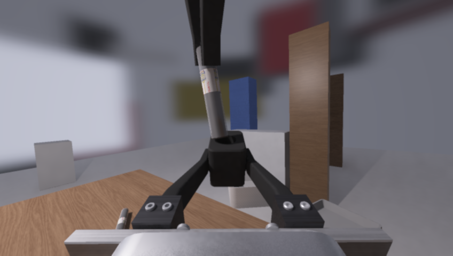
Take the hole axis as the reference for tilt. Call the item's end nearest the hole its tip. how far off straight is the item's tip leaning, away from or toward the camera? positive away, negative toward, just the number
-22°
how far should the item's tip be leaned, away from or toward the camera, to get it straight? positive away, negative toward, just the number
+22°
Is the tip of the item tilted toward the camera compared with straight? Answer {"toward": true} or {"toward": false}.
{"toward": true}
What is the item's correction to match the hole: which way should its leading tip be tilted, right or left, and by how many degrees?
Left, 9 degrees
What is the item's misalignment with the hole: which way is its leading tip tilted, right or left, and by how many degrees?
Right, 9 degrees
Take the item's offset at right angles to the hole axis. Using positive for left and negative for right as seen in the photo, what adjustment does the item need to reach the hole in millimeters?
-5.2 mm
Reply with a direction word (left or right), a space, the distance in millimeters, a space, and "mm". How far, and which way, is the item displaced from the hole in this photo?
left 5.2 mm
